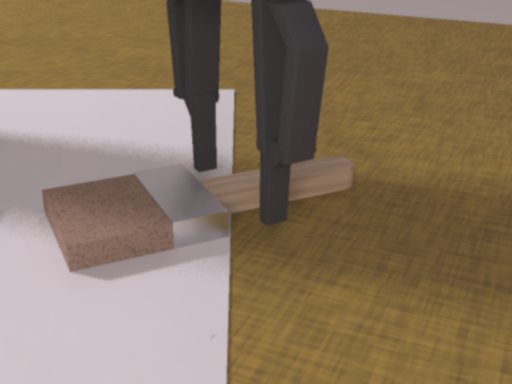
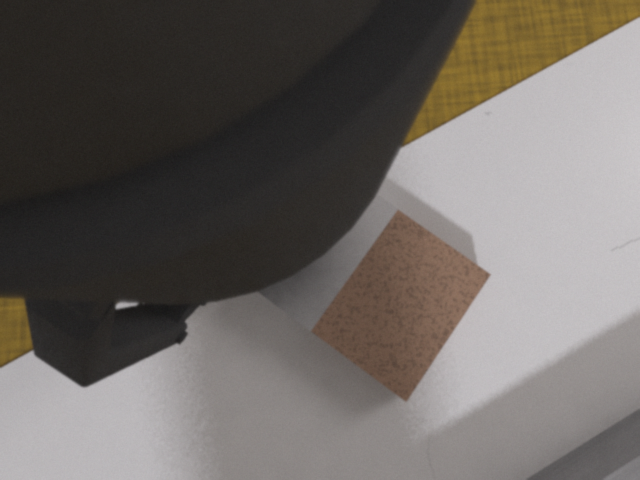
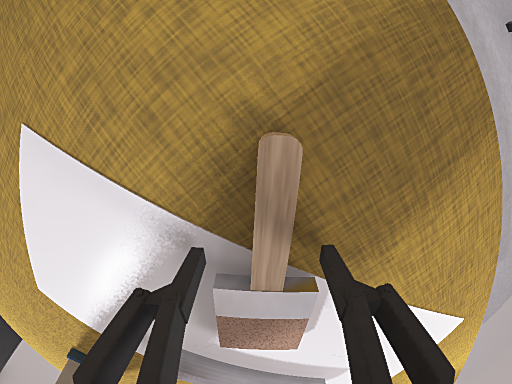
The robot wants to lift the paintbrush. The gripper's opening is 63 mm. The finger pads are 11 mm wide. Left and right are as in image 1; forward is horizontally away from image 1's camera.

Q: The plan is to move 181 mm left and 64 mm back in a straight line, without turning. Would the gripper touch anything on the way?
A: Yes.
